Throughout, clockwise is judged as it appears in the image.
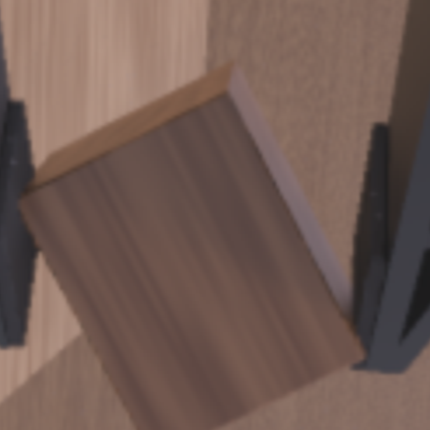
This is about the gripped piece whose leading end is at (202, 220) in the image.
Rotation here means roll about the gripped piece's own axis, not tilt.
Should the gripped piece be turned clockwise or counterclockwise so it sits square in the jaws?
clockwise

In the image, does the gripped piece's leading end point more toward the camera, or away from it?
away
